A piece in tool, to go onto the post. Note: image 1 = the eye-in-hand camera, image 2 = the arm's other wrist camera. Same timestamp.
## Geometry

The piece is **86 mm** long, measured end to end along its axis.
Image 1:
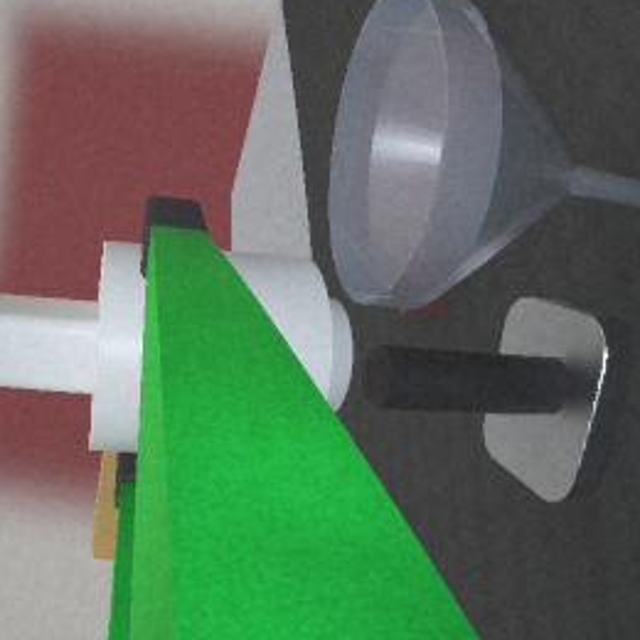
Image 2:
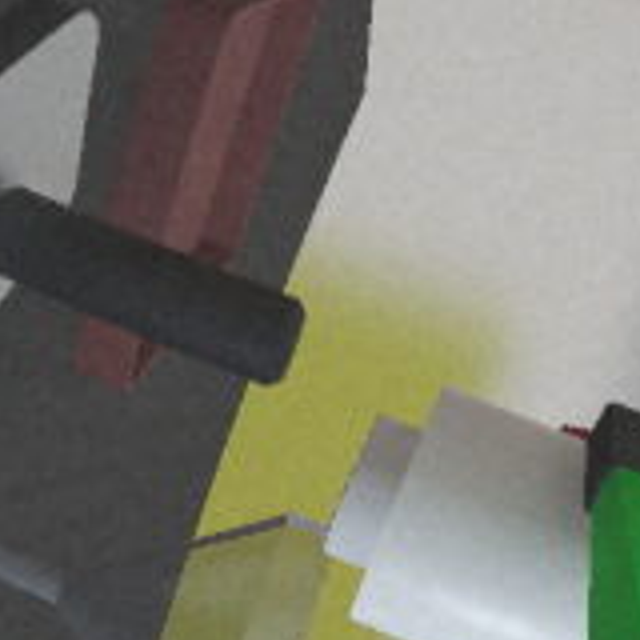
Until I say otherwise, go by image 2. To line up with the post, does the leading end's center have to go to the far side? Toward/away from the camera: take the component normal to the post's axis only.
Yes

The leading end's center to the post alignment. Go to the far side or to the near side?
Far side

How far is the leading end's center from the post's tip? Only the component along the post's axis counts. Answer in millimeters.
18 mm

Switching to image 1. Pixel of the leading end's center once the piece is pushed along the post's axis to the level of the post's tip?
[401, 363]

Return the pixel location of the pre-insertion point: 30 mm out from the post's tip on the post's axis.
[259, 366]

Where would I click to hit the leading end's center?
[329, 357]

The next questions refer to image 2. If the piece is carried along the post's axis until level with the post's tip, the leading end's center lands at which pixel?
[255, 445]

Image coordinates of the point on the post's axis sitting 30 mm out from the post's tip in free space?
[448, 405]

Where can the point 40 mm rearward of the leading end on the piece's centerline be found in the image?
[564, 567]

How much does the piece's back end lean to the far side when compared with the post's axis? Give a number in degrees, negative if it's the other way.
-5

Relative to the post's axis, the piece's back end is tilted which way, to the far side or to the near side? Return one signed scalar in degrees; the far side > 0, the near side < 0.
-5

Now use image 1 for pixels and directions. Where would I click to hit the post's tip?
[370, 376]

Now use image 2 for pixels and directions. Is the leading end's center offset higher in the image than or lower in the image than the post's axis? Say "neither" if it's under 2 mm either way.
Lower

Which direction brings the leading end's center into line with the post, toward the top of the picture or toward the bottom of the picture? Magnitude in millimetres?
Up, 19 mm

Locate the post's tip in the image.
[294, 347]

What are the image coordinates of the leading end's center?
[351, 482]
